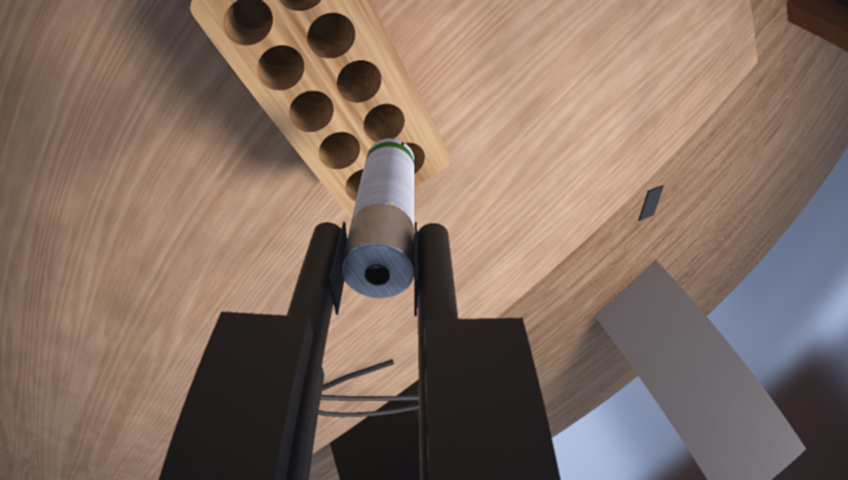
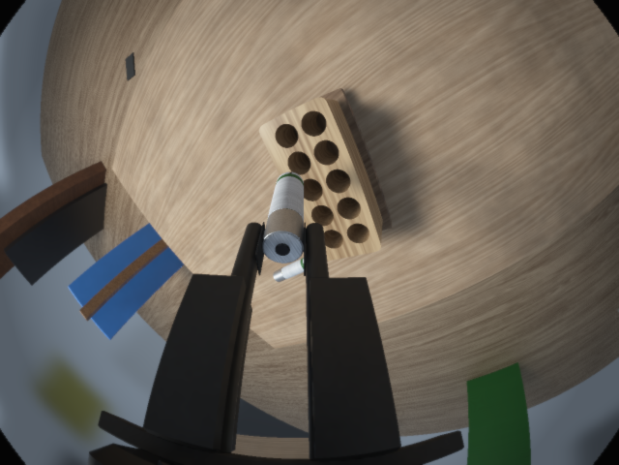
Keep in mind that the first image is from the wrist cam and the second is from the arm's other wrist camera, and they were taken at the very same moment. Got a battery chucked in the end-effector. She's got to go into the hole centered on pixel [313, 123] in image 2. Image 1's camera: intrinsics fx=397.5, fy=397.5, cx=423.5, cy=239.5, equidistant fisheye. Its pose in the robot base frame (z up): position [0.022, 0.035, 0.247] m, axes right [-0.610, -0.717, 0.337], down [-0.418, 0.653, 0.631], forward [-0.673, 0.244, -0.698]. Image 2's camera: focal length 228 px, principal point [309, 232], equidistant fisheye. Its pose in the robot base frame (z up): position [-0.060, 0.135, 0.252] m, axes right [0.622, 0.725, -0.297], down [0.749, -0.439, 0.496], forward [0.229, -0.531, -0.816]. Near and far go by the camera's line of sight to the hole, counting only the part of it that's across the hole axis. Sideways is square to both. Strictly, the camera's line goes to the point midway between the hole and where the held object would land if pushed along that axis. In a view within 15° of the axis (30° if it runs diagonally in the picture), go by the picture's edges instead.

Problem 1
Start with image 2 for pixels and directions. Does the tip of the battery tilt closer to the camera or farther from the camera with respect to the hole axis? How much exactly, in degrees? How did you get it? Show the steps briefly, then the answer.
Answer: Tip at [290, 184]
50 mm back along its center line: [284, 228]
If it were straight, that would be at [252, 217]
The difference has a component of 18.4 px closer to the camera
At about 1.64 px/mm, that's 18.4 / 1.64 = 11.2 mm
Its back end leans asin(11.2 / 50) = 13° that way, so its tip points farther from the camera
Final answer: 13° farther
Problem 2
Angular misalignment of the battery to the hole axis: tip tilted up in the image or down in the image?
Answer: Up
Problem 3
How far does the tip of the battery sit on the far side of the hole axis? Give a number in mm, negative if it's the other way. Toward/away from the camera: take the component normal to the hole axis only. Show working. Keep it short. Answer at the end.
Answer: Image 2: tip at [290, 184], hole at [313, 123]
Image 1: tip at [390, 160], hole at [364, 185]
Let g be the gap along the axis, d the offset away from image 2's camera, and s the offset downward in image 2
s ≈ 30.1 mm
In image 2 it looks 24.2 mm out along the axis: 0.29 g + 0.92 d - 0.27 s = 24.2
In image 1 it looks -5.3 mm out along the axis: 0.57 g - 0.24 d - 0.79 s = -5.3
Solving: g = 41.7 mm, d = 22.0 mm
Final answer: +22.0
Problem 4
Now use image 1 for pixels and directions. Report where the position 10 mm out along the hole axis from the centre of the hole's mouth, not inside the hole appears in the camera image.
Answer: [369, 196]
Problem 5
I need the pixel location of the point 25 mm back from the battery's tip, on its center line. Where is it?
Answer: [386, 192]
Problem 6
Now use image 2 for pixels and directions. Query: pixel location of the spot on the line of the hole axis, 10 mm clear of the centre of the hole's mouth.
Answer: [309, 124]
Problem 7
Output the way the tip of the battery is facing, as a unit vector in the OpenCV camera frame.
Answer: [-0.02, -0.60, 0.80]
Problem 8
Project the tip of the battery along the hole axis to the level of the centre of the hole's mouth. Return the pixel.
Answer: [308, 168]
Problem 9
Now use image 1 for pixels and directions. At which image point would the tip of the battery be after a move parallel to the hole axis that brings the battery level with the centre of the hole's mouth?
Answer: [366, 118]
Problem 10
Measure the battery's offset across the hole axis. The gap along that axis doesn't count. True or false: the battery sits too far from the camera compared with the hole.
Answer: False
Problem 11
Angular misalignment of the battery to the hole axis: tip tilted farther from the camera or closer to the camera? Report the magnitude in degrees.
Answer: 11° farther
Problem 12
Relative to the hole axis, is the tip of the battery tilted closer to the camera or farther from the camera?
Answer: Farther
